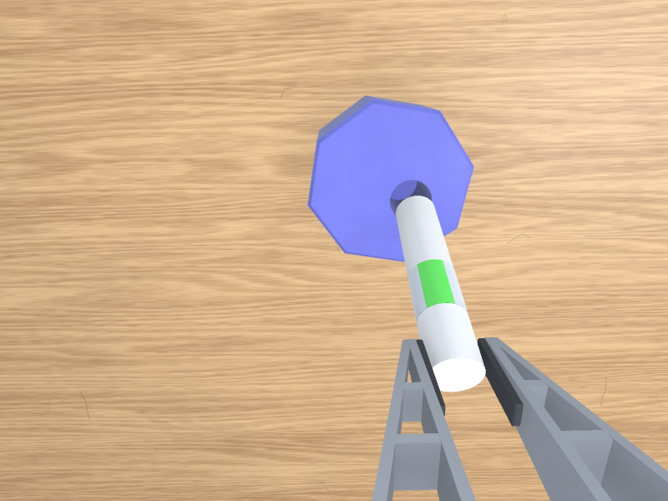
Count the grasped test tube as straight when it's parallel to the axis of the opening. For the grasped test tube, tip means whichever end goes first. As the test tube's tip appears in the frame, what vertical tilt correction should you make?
Tip tilted down
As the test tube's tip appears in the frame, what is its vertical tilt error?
Tip tilted up
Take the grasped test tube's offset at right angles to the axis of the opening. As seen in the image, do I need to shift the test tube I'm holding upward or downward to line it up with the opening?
upward
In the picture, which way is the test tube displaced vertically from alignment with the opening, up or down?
Down
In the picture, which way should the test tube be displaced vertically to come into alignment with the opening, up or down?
Up
